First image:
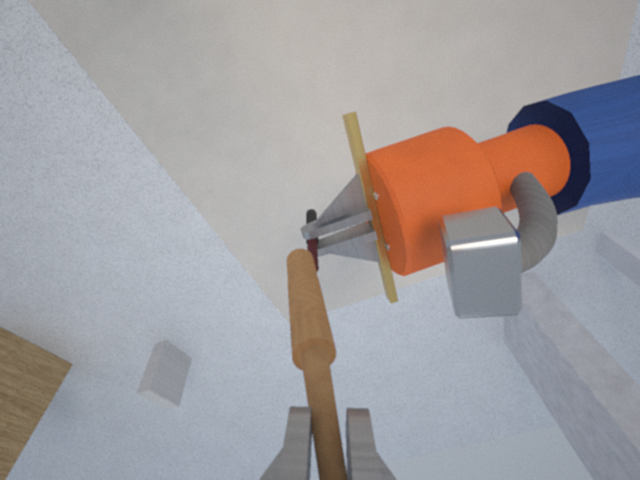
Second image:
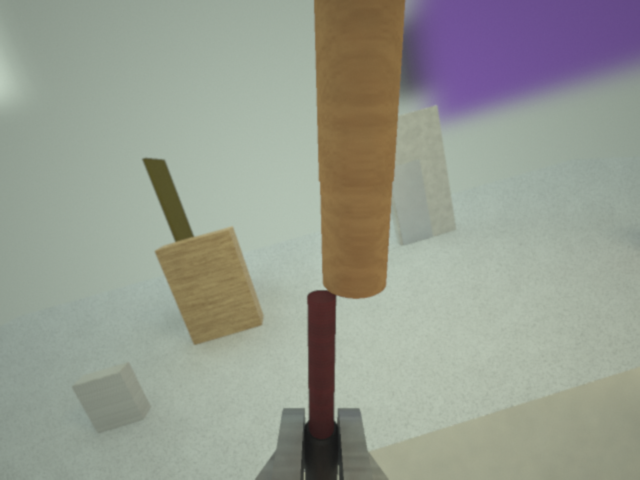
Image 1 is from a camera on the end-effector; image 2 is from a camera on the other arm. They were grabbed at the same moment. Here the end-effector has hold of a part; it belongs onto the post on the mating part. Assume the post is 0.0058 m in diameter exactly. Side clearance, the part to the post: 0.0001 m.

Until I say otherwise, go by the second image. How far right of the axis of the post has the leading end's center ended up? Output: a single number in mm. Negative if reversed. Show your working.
Leading end at [354, 282], post at [321, 296]
Gap along the axis ≈ 0.8 mm
Pushed straight on, it lands at [353, 285]
Its miss has a component of 31.9 px right
Scale that way ≈ 4.83 px/mm
Offset = 31.9 / 4.83 = 6.6 mm
Final answer: 6.6
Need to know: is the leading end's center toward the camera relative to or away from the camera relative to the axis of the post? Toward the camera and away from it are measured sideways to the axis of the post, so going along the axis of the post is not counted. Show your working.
The second image: leading end at [354, 282], post at [321, 296]
The first image: leading end at [299, 260], post at [313, 268]
Let g be the gap along the axis, d the offset away from the second image's camera, and s the offset to the right in the second image
s ≈ 6.6 mm
In the second image it looks 2.9 mm out along the axis: 0.9 g + 0.44 d - 0.03 s = 2.9
In the first image it looks -6.6 mm across the axis (right is positive): -0.98 d - 0.19 s = -6.6
Solving: g = 0.8 mm, d = 5.5 mm
Final answer: away
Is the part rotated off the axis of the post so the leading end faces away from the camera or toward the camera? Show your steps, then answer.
Leading end at [354, 282]
30 mm back along its center line: [356, 134]
If it were straight, that would be at [359, 134]
The difference has a component of 1.4 px toward the camera
At about 0.49 px/mm, that's 1.4 / 0.49 = 2.9 mm
Its back end leans asin(2.9 / 30) = 6° that way, so its leading end points away from the camera
Final answer: away
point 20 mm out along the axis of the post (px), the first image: [313, 290]
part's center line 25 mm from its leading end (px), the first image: [304, 287]
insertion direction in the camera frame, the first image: [-0.03, -0.41, 0.91]
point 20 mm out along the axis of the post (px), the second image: [322, 195]
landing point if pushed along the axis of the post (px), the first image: [299, 259]
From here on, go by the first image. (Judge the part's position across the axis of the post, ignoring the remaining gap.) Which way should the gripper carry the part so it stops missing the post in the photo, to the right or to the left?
It should carry it to the right.
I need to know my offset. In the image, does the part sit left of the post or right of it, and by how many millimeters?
Left of it, 6.8 mm
